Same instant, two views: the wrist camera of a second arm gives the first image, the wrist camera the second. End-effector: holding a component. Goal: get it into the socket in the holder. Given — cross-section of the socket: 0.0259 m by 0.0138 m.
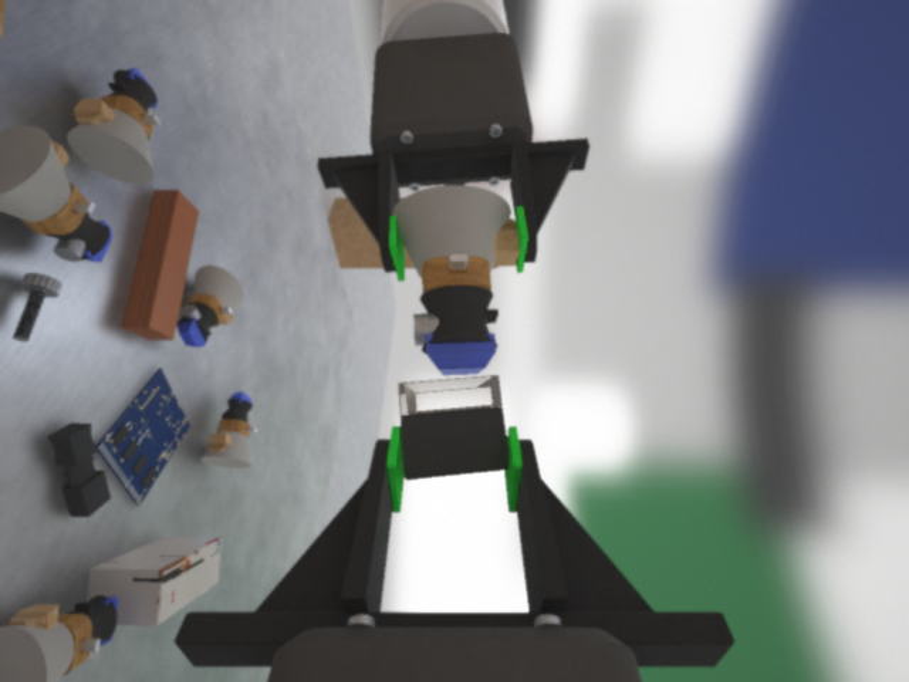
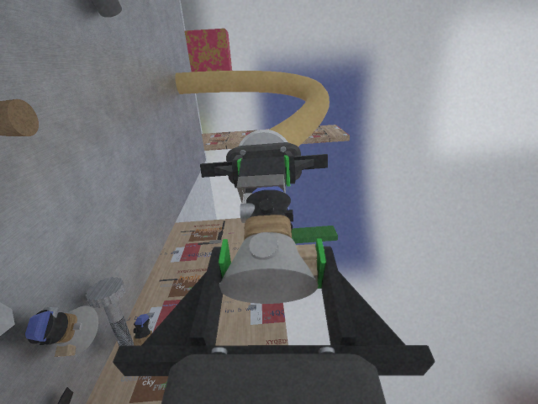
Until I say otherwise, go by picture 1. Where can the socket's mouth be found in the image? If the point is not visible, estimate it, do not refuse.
x=447, y=385

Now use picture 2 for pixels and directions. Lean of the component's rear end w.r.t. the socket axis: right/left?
Right

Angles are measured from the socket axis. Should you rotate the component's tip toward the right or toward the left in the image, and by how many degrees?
Toward the right, 2°

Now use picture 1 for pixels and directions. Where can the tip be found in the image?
x=461, y=372

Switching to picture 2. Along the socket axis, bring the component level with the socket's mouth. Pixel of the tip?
x=269, y=183

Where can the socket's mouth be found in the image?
x=261, y=195

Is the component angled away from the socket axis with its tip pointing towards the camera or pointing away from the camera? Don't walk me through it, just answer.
Away

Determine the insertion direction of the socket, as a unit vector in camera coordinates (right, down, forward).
[0.04, -0.77, 0.64]

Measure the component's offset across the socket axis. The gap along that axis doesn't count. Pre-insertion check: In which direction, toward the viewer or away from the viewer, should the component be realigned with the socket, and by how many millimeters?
Away from the viewer, 11 mm

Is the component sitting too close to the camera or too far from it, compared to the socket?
Too close

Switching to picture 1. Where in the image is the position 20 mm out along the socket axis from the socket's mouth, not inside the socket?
x=441, y=322

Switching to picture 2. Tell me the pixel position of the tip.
x=268, y=191

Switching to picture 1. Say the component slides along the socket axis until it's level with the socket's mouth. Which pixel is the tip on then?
x=463, y=390
